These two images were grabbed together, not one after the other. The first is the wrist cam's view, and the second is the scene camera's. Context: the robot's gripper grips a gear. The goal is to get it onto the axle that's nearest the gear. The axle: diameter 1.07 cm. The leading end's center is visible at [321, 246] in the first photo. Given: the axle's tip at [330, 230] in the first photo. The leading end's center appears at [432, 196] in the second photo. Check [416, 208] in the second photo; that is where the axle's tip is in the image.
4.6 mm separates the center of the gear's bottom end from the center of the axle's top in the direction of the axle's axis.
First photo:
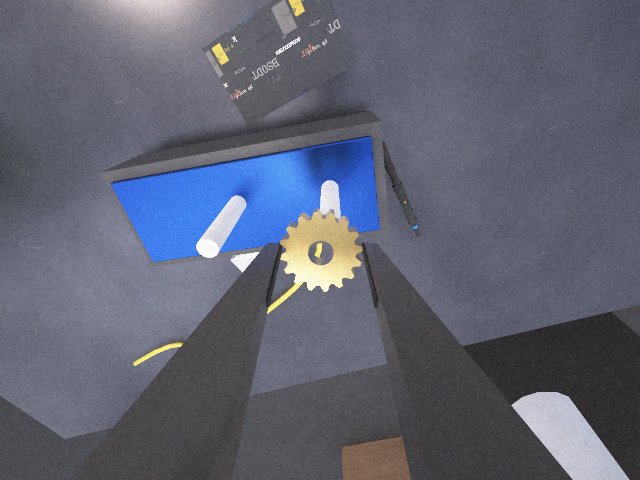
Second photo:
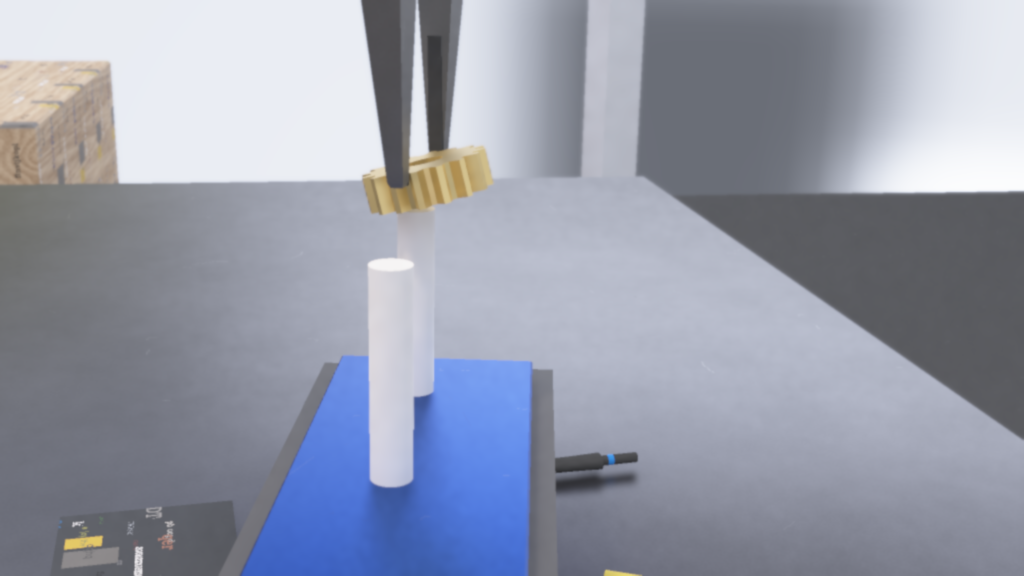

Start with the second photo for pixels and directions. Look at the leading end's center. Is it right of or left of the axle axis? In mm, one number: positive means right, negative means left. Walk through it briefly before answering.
Leading end at [432, 196], axle at [416, 208]
Gap along the axis ≈ 4.6 mm
Pushed straight on, it lands at [431, 212]
Its miss has a component of 15.9 px right
Scale that way ≈ 3.55 px/mm
Offset = 15.9 / 3.55 = 4.5 mm
Answer: 4.5

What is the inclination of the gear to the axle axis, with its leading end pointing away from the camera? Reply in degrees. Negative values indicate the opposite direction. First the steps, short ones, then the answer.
Leading end at [432, 196]
10 mm back along its center line: [423, 162]
If it were straight, that would be at [432, 161]
The difference has a component of 0.4 px away from the camera
At about 0.68 px/mm, that's 0.4 / 0.68 = 0.6 mm
Its back end leans asin(0.6 / 10) = 3° that way, so its leading end points towards the camera
Answer: -3

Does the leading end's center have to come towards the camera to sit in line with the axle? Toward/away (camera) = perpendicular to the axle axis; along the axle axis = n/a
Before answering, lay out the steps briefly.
The second photo: leading end at [432, 196], axle at [416, 208]
The first photo: leading end at [321, 246], axle at [330, 230]
Let g be the gap along the axis, d the offset away from the second photo's camera, and s the offset to the right in the second photo
s ≈ 4.5 mm
In the second photo it looks 3.3 mm out along the axis: 0.97 g + 0.22 d = 3.3
In the first photo it looks -4.0 mm across the axis (right is positive): 0.97 d + 0.24 s = -4.0
Solving: g = 4.6 mm, d = -5.2 mm
Answer: No

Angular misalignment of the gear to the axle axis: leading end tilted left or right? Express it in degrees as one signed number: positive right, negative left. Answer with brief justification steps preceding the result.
Leading end at [432, 196]
10 mm back along its center line: [423, 162]
If it were straight, that would be at [432, 161]
The difference has a component of 8.8 px left
At about 3.61 px/mm, that's 8.8 / 3.61 = 2.4 mm
Its back end leans asin(2.4 / 10) = 14° that way, so its leading end points right
Answer: 14
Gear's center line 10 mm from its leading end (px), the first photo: [320, 253]
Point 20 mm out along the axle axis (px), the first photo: [330, 254]
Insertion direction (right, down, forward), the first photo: [0.03, -0.49, 0.87]
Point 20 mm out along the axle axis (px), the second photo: [416, 138]
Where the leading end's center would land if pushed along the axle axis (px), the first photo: [321, 241]
